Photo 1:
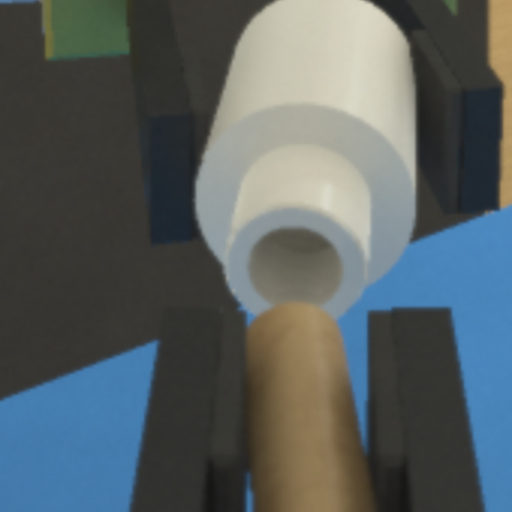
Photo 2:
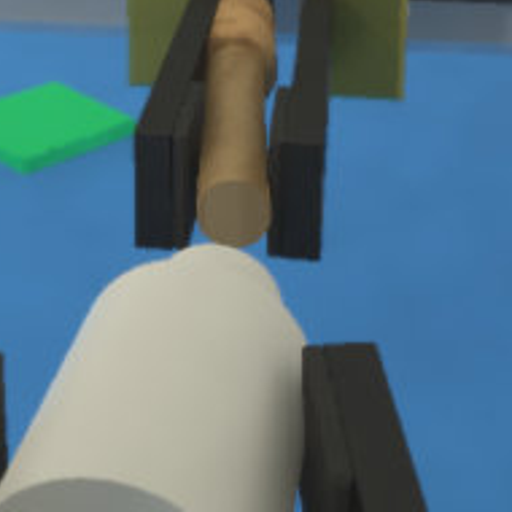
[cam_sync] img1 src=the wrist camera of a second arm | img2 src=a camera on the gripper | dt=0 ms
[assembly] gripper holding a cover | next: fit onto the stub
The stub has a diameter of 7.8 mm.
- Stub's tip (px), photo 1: [291, 348]
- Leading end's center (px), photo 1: [295, 269]
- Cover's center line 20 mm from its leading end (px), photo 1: [312, 150]
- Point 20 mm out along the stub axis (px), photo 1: [272, 205]
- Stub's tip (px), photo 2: [233, 214]
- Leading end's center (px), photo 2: [218, 302]
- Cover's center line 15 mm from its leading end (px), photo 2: [183, 404]
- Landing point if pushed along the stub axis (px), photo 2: [220, 231]
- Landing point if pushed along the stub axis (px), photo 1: [310, 368]
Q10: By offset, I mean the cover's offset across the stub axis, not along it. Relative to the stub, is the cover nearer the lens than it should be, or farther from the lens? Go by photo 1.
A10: Farther
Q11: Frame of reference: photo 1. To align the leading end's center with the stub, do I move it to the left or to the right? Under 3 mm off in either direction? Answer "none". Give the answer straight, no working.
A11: none
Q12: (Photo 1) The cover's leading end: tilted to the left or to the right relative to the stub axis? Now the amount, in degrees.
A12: Left, 10°
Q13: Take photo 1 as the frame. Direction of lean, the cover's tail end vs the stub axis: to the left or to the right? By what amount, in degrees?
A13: Right, 10°
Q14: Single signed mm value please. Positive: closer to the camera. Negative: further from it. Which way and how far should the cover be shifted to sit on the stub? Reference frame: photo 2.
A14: 1.9
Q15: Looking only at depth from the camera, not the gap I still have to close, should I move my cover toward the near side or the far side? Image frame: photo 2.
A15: Toward the near side.
